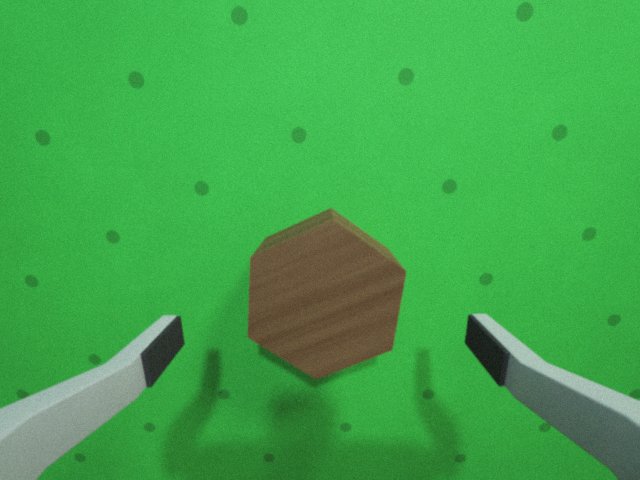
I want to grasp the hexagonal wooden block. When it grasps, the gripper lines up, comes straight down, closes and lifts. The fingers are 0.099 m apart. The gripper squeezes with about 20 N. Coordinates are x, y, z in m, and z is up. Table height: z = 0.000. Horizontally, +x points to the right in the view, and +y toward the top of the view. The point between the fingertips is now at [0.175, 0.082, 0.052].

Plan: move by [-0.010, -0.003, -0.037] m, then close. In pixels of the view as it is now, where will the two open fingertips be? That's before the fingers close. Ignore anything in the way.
[198, 292] and [405, 291]

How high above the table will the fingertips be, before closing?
0.015 m

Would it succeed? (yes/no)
yes

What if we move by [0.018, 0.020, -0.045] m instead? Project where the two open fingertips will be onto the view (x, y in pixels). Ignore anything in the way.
[259, 242] and [464, 241]

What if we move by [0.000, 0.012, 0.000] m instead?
[179, 299] and [470, 297]

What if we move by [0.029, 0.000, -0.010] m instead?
[271, 315] and [529, 314]

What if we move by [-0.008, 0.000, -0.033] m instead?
[198, 290] and [413, 289]
